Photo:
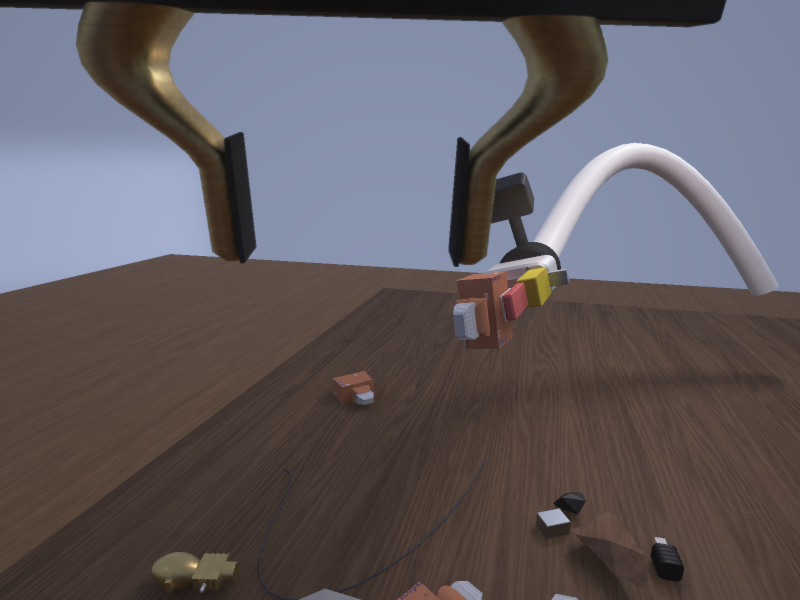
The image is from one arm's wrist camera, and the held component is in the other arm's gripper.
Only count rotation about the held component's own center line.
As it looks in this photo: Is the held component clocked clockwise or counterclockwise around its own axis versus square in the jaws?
clockwise
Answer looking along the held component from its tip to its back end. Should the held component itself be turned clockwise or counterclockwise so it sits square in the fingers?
counterclockwise
